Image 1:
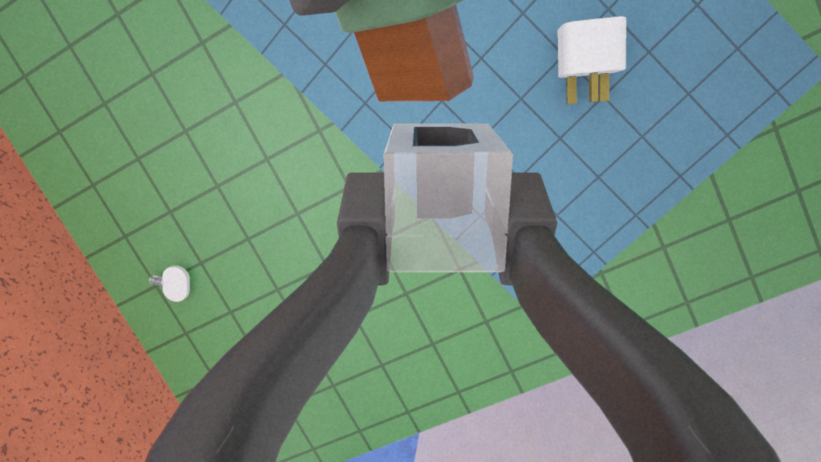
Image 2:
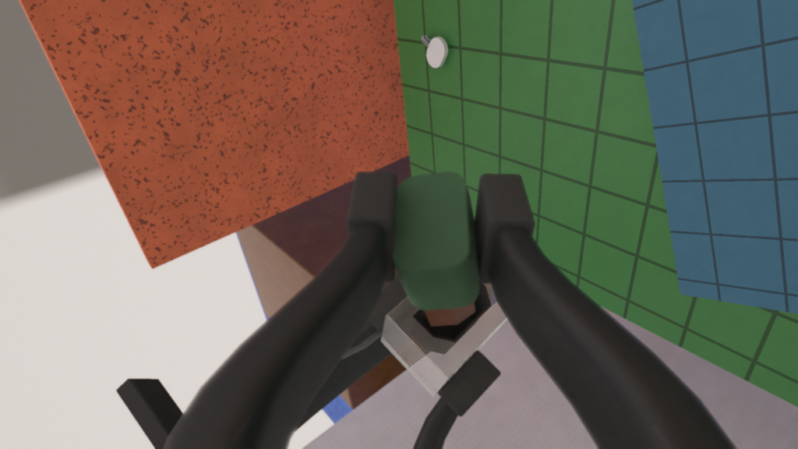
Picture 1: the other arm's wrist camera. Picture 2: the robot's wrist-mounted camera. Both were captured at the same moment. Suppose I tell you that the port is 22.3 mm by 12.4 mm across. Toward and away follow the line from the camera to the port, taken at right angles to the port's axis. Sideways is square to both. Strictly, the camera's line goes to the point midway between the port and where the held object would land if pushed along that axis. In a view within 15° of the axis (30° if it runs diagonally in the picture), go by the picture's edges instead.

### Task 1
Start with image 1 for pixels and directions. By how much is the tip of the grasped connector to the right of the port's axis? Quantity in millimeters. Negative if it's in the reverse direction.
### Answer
-3.2

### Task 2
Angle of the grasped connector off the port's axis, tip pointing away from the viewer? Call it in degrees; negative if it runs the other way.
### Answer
10

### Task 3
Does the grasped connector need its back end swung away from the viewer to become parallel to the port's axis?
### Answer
Yes

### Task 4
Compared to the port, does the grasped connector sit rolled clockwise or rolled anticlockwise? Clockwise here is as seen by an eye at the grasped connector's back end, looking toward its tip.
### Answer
Anticlockwise

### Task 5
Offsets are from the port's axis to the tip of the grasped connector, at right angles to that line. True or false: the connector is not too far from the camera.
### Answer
True

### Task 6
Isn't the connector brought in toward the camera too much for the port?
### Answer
Yes
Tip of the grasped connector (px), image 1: (430, 90)
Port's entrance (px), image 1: (444, 135)
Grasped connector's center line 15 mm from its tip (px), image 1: (408, 18)
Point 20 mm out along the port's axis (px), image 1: (446, 40)
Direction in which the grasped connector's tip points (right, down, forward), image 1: [0.30, 0.82, 0.50]
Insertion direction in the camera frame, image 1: [0.00, 0.93, 0.37]
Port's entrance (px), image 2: (456, 307)
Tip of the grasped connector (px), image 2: (452, 288)
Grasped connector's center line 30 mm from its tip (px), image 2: (433, 227)
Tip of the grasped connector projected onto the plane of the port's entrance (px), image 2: (445, 302)
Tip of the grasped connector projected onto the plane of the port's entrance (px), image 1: (429, 136)
